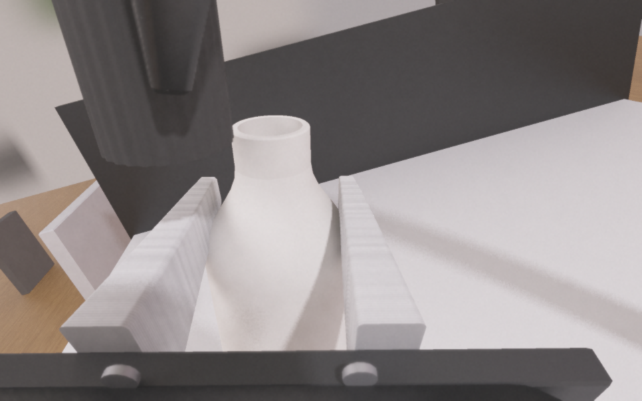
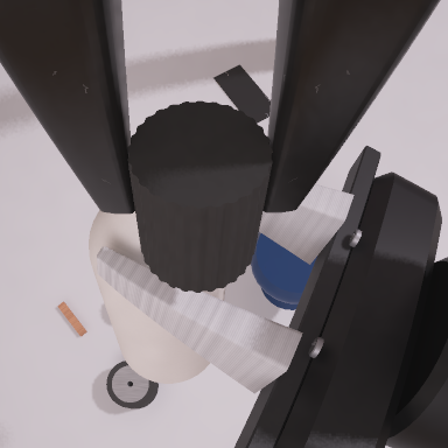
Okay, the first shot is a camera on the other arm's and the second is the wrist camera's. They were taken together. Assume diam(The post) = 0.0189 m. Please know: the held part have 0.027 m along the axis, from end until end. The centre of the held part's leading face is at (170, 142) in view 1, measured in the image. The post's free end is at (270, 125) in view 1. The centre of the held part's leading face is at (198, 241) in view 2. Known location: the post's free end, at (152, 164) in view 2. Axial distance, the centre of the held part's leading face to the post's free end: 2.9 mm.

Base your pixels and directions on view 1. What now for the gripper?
Shift the held part 20.7 mm right and 14.9 mm farther from the camera. Then guide it straight on.
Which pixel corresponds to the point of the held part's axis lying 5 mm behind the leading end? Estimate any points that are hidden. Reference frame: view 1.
(165, 115)
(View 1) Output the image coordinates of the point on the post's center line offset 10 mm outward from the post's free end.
(267, 82)
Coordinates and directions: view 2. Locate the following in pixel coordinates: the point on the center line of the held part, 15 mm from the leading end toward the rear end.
(199, 196)
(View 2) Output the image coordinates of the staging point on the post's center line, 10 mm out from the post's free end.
(149, 134)
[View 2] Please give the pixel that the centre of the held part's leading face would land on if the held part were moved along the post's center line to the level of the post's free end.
(197, 249)
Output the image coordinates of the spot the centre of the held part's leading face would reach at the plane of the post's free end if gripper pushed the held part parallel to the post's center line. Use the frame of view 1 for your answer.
(174, 157)
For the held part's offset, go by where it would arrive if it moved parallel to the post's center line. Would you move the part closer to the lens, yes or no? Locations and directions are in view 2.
No
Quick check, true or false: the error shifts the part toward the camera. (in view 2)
True
